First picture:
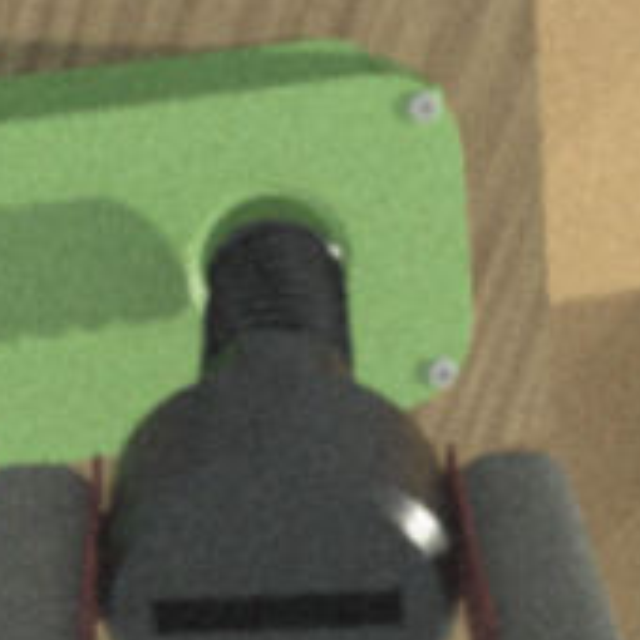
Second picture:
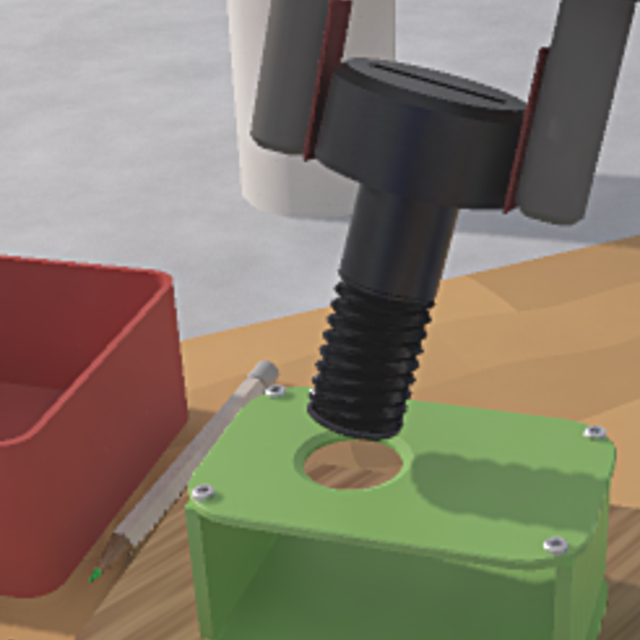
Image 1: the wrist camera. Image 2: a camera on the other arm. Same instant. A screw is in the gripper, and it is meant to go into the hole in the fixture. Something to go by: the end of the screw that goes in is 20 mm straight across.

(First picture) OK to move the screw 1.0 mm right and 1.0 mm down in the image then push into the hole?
Not yet. Tilt the screw's rear end 10° right and 15° up in the image, pivoting on its tip. Then make that move, and push it straight in.
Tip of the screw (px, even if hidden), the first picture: (276, 276)
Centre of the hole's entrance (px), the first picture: (270, 264)
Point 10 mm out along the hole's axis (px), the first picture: (283, 284)
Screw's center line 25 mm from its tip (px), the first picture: (276, 379)
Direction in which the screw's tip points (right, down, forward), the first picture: [0.04, -0.50, 0.86]
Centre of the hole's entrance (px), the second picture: (353, 458)
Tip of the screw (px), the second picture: (353, 421)
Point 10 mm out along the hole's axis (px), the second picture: (350, 415)
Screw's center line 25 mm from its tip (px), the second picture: (383, 302)
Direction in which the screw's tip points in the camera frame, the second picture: [-0.23, 0.90, 0.37]
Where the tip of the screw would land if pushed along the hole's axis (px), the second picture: (355, 461)
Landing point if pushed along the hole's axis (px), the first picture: (263, 258)

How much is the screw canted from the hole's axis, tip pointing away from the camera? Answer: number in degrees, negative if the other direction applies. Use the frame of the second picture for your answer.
-9

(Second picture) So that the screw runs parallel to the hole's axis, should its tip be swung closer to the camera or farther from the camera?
Farther
